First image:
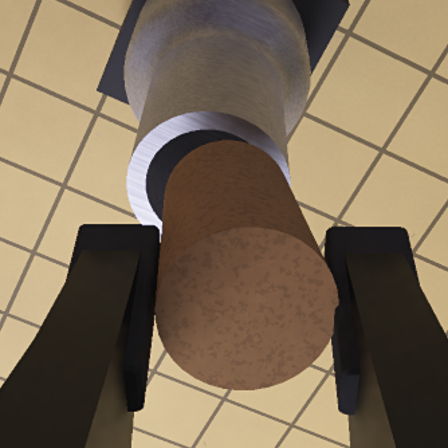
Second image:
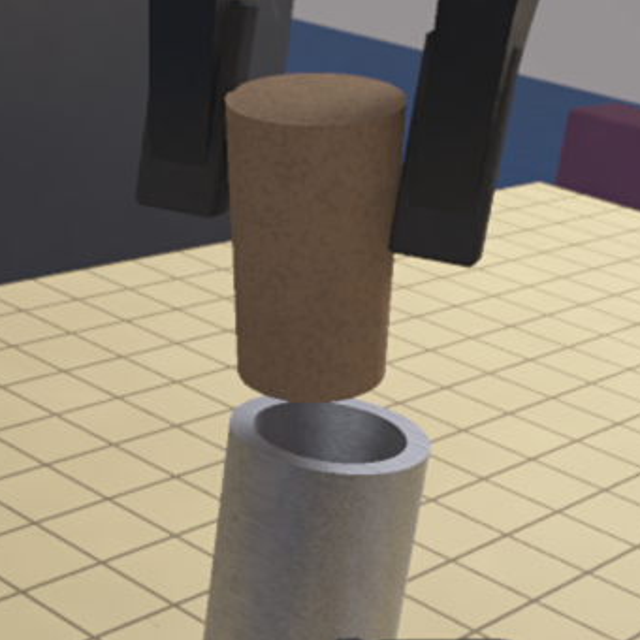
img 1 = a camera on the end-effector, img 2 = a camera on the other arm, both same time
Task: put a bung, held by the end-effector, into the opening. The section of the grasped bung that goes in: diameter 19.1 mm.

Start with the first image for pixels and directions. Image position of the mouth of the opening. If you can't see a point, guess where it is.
[208, 187]

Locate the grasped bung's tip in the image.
[226, 199]

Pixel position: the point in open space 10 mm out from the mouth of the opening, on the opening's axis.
[205, 219]

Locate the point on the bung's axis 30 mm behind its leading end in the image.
[244, 296]

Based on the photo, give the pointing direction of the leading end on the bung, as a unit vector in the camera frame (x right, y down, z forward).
[-0.07, -0.37, 0.93]

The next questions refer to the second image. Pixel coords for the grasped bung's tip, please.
[311, 369]

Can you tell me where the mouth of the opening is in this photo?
[330, 431]

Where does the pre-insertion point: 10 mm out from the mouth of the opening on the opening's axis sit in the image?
[341, 356]

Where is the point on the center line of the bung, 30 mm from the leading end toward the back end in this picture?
[315, 130]

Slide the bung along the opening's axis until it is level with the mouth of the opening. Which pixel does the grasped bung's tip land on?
[302, 432]

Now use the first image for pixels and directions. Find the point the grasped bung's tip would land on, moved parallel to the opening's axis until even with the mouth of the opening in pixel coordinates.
[227, 173]

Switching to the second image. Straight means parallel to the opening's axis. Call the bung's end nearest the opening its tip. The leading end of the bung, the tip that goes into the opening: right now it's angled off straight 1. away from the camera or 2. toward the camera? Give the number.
1

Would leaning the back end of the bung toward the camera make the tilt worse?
Yes

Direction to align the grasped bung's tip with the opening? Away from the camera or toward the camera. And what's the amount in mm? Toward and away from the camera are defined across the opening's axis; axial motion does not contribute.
Away, 1.7 mm

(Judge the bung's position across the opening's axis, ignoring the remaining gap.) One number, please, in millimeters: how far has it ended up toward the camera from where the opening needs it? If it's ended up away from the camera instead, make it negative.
+1.7 mm

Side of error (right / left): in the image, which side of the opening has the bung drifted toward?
Left

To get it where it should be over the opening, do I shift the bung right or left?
right

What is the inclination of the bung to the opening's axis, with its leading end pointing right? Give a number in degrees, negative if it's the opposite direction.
6.3

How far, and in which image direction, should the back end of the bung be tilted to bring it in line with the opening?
6.3° to the right

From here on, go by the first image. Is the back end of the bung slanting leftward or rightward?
It slants rightward.

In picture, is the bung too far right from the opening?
Yes

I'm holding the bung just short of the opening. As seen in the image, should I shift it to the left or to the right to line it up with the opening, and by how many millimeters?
To the left, 2.8 mm

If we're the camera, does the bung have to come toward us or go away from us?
away from us

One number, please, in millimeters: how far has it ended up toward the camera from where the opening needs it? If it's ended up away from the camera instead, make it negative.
+2.6 mm
